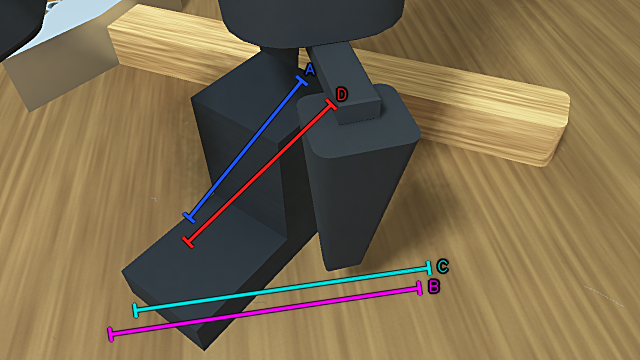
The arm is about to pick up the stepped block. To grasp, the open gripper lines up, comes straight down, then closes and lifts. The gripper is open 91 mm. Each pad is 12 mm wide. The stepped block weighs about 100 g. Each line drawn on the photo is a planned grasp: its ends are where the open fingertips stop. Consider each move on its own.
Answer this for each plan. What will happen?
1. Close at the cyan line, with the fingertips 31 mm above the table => The fingers miss it, and close on air.
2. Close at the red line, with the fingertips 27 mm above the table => It's held firmly, and lifts cleanly.
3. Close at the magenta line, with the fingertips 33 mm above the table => The fingers miss it, and close on air.
